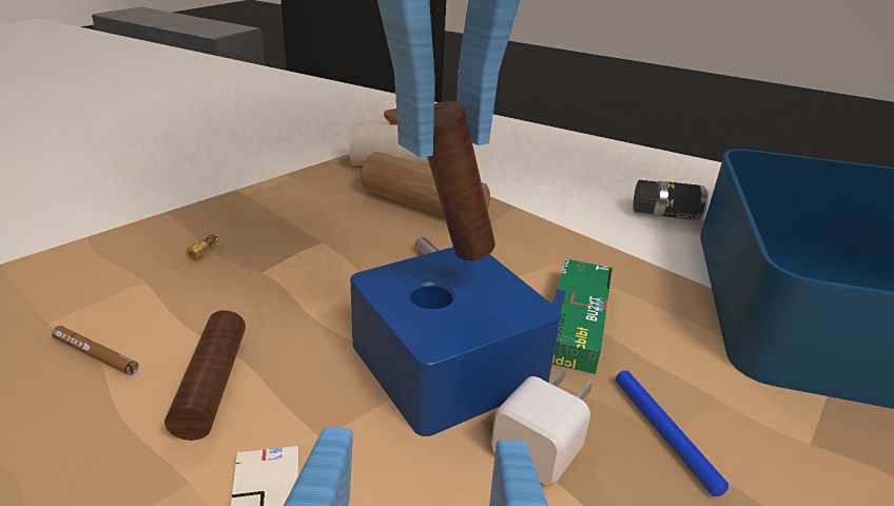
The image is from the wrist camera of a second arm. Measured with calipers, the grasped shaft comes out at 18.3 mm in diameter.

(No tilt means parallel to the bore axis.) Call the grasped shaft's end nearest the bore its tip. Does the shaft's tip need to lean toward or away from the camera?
It needs to lean toward the camera.
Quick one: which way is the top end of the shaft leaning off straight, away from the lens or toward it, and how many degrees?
Toward the lens, 11.0°
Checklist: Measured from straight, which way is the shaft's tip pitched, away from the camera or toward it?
The tip is pitched 11.0° away from the camera.
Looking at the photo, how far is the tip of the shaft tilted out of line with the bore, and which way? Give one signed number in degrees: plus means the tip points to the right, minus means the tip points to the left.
15.1°
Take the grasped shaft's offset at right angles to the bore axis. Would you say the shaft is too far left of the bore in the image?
No
